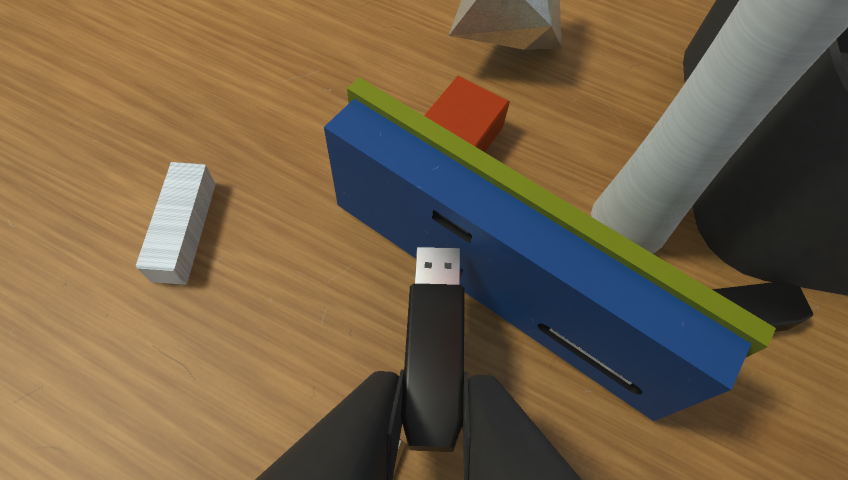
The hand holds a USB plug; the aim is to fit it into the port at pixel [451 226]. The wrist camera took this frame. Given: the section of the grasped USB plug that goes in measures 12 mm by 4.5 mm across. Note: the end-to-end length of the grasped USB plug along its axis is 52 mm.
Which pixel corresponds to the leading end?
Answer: x=438, y=251

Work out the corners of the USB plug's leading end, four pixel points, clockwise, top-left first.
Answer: x=416, y=246, x=460, y=247, x=460, y=255, x=417, y=254

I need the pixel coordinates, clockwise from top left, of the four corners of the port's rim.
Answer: x=433, y=209, x=472, y=235, x=470, y=243, x=431, y=218

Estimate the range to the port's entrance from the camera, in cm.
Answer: 14.6 cm

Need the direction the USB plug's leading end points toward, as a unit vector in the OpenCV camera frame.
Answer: [0.04, -0.85, 0.52]

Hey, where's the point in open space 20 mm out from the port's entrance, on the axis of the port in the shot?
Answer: x=406, y=281

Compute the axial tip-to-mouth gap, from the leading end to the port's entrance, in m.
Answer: 0.004 m

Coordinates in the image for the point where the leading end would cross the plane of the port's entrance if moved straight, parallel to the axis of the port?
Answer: x=447, y=239

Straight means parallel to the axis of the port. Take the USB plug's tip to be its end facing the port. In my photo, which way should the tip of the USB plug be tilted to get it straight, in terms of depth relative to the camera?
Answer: Toward the camera

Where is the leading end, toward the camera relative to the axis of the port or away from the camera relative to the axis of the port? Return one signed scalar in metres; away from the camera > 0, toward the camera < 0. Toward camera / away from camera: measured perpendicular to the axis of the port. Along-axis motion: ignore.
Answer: 0.008

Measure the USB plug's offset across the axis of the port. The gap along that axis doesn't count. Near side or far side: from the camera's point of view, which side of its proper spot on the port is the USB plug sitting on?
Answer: Far side

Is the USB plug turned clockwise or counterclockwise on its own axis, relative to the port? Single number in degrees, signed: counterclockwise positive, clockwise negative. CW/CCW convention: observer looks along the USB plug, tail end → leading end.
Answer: 5

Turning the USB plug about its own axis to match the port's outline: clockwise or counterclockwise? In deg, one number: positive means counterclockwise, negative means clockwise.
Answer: -5
